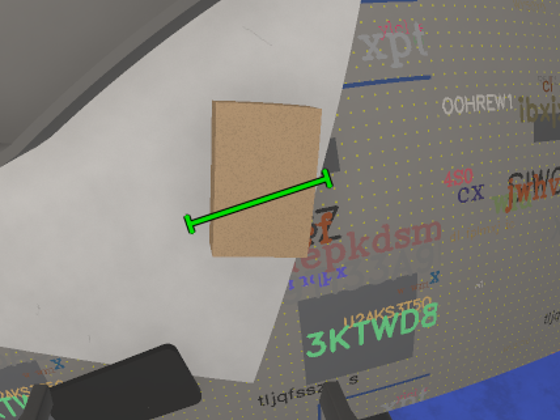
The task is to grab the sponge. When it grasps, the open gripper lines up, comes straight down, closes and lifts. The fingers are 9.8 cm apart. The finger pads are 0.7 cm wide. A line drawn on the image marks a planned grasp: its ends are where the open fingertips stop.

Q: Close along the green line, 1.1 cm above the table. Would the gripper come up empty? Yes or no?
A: No
